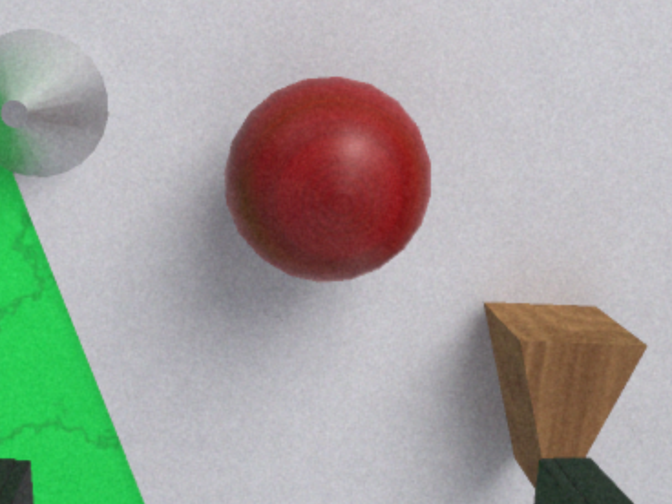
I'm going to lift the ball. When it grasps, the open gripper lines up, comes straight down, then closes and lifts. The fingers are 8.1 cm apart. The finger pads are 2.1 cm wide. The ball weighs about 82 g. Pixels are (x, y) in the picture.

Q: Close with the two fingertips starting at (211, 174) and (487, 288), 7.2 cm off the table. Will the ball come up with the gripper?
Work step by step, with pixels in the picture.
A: Way in: clear.
Between the pads: nothing. They close 0.8 cm short of it.
Answer: No
